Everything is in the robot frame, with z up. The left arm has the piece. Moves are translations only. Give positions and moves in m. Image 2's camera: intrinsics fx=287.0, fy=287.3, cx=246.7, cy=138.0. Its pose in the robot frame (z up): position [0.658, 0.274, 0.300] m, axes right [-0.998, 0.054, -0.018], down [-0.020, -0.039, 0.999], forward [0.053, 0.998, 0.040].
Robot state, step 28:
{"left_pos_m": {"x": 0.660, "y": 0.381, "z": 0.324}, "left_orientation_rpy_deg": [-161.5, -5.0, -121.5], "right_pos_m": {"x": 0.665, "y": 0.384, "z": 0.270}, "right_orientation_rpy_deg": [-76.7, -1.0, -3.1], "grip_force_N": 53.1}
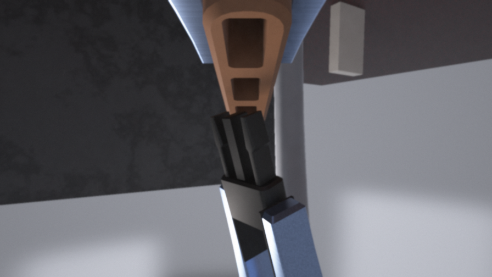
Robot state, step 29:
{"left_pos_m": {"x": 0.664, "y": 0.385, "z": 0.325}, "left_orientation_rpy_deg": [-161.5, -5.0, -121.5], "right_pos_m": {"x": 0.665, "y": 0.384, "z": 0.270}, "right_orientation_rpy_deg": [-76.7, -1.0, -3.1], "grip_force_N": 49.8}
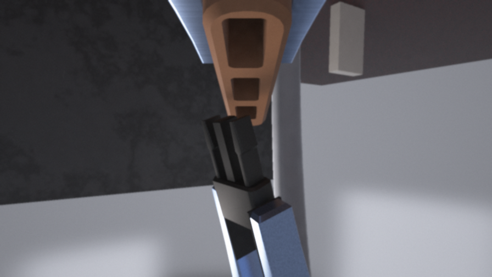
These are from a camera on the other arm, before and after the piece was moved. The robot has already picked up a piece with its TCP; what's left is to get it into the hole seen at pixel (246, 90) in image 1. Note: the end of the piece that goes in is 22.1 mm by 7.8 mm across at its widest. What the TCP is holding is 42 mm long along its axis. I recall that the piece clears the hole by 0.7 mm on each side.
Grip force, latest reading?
49.8 N

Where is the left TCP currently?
{"x": 0.664, "y": 0.385, "z": 0.325}

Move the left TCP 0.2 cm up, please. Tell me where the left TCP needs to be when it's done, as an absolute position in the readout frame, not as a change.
{"x": 0.664, "y": 0.385, "z": 0.327}

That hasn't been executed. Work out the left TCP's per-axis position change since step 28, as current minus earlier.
{"x": 0.004, "y": 0.004, "z": 0.001}
